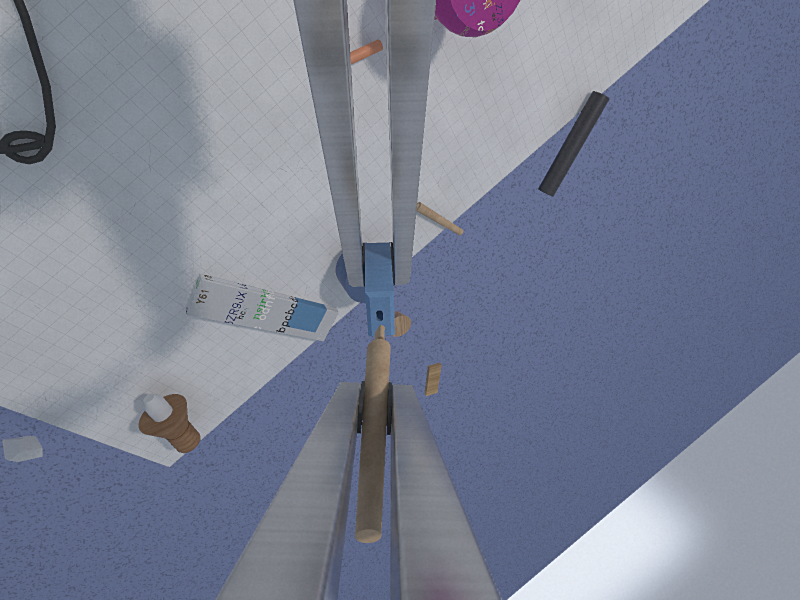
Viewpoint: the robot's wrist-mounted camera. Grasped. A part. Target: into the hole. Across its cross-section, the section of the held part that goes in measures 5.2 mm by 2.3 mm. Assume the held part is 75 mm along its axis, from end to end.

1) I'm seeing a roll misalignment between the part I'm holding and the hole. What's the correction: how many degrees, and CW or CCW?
28.8° CCW
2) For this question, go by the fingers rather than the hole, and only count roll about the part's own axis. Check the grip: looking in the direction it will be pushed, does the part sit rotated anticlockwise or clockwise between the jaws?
It sits rotated clockwise between the jaws.
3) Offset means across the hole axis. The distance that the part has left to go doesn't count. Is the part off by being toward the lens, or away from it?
Toward the lens, 2.0 mm.
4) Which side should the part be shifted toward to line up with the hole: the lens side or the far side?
the far side
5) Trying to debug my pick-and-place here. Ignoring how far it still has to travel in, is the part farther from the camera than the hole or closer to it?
Closer
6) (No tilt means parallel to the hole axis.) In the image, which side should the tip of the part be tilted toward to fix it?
Left
